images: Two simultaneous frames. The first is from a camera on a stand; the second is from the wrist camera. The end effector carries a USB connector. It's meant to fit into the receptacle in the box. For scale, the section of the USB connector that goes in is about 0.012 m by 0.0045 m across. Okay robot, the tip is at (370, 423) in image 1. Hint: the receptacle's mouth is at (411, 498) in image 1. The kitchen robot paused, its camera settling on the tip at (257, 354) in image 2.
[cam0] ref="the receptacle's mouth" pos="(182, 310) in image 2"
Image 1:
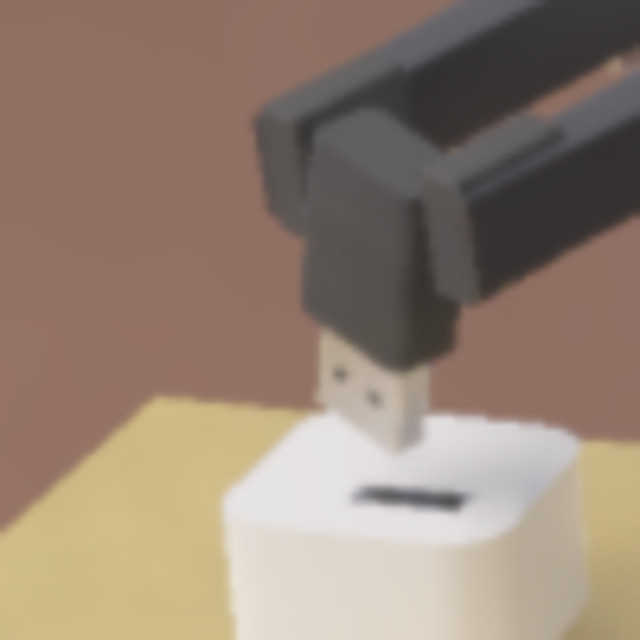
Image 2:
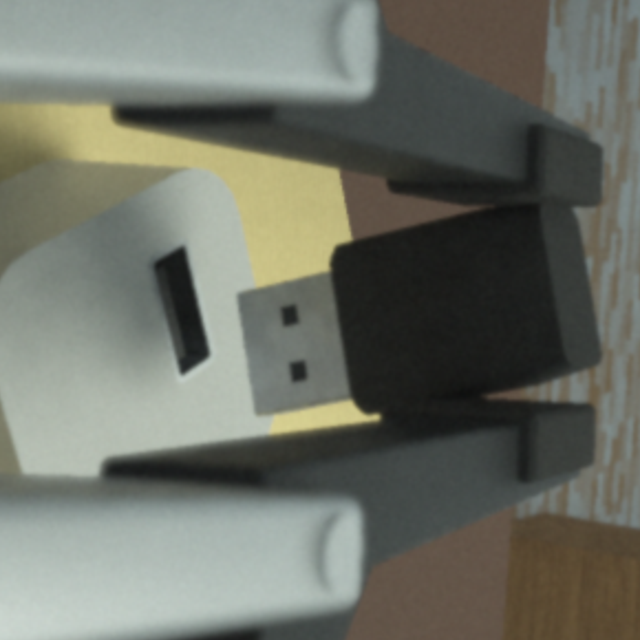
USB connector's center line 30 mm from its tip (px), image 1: (388, 181)
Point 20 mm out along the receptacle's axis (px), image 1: (396, 318)
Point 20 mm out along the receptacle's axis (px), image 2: (350, 331)
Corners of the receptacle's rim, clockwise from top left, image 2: (151, 262), (184, 243), (211, 356), (180, 377)
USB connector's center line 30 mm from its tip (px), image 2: (537, 292)
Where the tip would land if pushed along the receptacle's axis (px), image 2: (192, 345)
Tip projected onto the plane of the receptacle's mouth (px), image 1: (376, 495)

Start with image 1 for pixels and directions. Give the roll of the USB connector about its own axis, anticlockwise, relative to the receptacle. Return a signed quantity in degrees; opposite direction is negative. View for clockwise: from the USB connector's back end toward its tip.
-25.5

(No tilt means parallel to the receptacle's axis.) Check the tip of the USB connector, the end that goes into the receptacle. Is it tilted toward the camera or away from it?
Away from it

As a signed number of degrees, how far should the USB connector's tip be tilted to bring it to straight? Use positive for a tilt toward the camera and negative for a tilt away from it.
+15.6°

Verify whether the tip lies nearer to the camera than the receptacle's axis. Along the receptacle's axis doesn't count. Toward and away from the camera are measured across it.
No

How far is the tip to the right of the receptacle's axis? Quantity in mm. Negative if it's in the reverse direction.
-3.6

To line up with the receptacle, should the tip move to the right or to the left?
Right

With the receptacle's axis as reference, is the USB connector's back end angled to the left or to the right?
Right

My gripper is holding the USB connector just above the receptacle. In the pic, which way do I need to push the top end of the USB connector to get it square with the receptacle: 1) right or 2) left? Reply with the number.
2

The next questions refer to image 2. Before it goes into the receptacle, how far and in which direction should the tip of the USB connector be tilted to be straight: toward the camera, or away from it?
3.2° away from the camera

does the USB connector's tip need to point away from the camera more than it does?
yes
